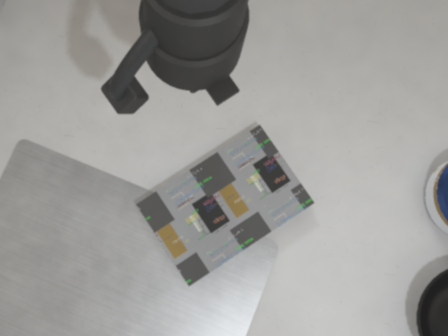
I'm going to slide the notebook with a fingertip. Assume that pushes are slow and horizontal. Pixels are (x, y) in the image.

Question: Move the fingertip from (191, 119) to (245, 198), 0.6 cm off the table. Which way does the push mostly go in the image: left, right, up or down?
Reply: down

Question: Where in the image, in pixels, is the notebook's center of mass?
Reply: (224, 204)

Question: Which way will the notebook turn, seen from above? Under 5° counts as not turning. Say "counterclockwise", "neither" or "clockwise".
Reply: clockwise
